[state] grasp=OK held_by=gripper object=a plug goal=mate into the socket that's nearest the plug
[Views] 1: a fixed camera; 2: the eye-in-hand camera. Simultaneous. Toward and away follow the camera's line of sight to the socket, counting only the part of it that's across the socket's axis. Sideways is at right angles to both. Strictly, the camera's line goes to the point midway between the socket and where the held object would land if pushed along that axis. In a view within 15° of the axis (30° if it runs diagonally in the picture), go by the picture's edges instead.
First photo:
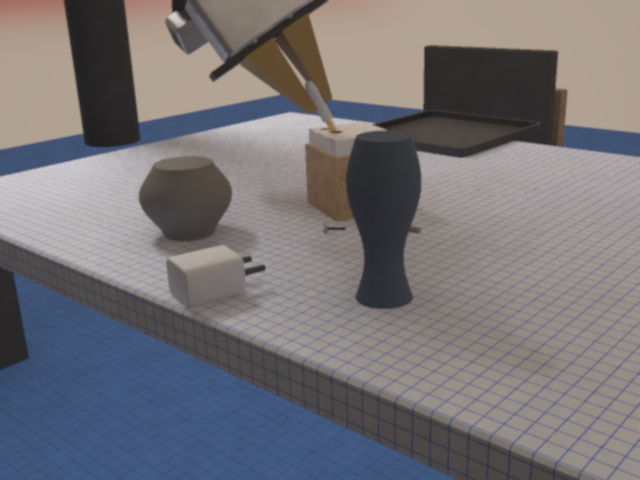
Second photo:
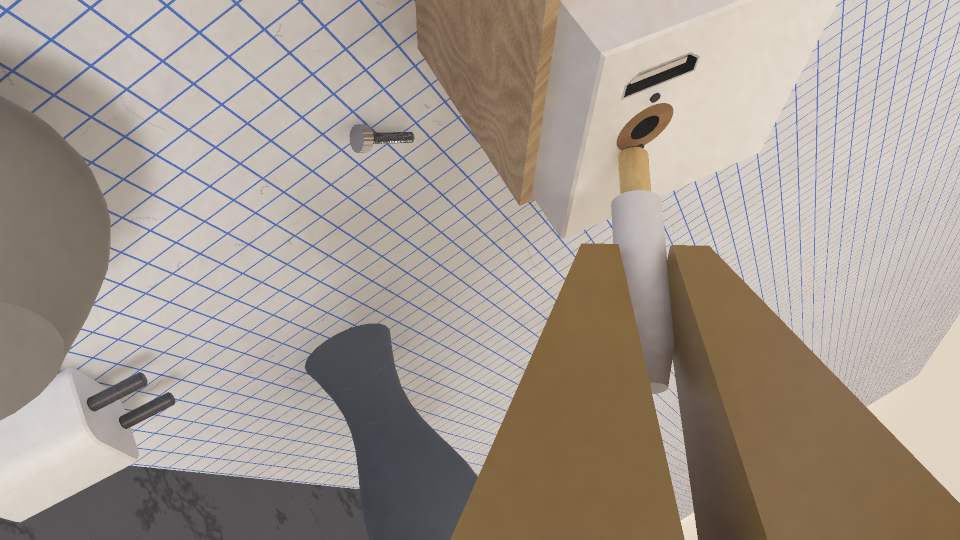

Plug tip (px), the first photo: (333, 130)
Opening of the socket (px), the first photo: (335, 131)
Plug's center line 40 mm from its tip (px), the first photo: (310, 88)
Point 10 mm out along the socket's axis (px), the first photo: (335, 119)
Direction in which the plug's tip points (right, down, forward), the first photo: [0.45, 0.73, 0.51]
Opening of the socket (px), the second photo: (644, 127)
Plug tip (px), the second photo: (632, 152)
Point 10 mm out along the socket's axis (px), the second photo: (675, 167)
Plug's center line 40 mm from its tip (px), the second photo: (647, 356)
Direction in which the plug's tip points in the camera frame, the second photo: [0.02, -0.89, 0.45]
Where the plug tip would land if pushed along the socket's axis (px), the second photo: (627, 144)
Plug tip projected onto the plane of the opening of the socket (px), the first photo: (333, 132)

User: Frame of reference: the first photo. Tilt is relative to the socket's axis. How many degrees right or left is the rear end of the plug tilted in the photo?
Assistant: 24.8° left.
